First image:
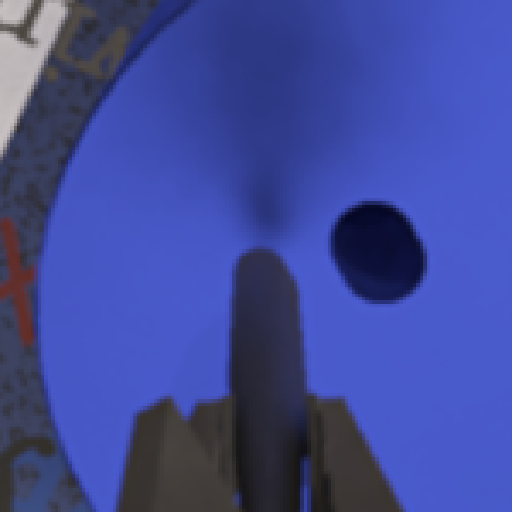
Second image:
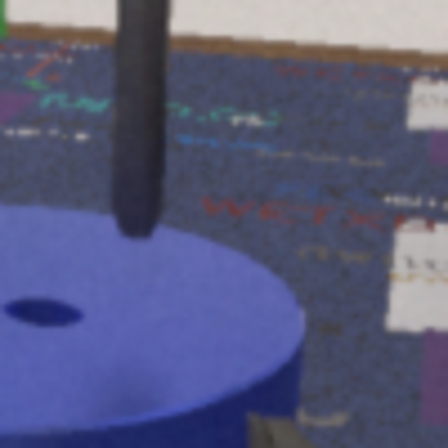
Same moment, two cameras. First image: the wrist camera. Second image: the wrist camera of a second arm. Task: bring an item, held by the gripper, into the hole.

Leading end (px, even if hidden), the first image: (265, 273)
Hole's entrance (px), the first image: (378, 253)
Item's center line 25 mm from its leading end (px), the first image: (267, 352)
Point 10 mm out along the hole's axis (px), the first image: (384, 278)
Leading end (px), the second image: (135, 235)
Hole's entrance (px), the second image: (43, 312)
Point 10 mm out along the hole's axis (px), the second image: (44, 245)
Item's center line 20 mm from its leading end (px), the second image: (140, 98)
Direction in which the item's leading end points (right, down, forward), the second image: [-0.03, 0.96, 0.26]
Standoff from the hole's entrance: 11 mm
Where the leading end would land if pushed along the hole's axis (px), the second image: (132, 309)
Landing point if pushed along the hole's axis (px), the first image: (265, 245)
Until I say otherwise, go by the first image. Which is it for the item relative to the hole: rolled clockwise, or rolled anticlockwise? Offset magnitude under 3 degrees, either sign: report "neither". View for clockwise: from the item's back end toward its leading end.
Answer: neither
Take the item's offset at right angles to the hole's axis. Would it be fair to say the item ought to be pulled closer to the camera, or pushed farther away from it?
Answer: pushed
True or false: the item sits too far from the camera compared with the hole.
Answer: False
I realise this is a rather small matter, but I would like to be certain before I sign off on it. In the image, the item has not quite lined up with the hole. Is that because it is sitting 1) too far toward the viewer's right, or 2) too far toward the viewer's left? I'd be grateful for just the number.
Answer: 2
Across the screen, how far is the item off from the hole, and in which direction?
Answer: 13 mm to the left
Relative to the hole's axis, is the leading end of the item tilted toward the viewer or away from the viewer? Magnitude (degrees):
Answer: 0 degrees
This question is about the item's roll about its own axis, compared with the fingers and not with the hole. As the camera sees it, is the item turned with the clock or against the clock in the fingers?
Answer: against
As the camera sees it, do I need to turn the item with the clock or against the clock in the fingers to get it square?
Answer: with
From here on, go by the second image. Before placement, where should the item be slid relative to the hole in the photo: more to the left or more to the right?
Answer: It should be slid more to the left.
